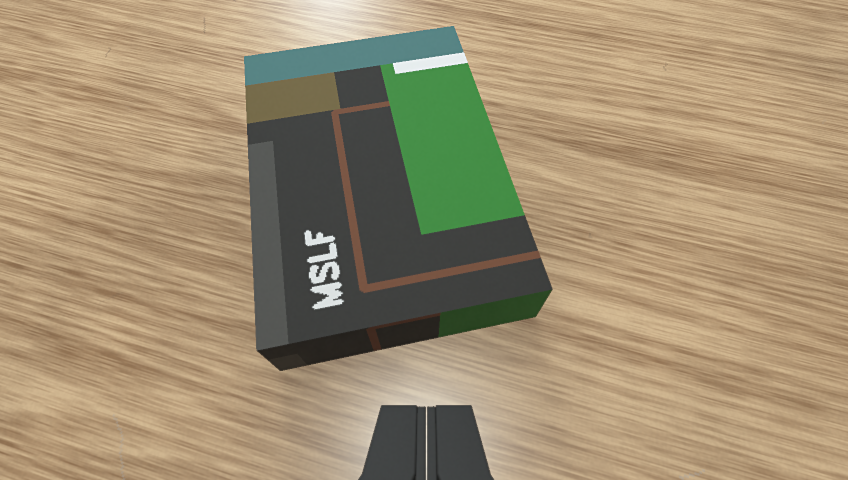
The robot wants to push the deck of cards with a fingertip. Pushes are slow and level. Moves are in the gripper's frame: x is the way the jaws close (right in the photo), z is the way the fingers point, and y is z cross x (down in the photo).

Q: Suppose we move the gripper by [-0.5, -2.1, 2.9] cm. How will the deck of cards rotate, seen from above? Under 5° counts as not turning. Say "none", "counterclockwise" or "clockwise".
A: none

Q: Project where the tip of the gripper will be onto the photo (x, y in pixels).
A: [406, 281]

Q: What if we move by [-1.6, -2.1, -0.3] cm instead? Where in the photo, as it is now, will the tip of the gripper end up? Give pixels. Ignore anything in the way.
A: [342, 367]

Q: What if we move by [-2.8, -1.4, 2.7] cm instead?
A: [315, 304]
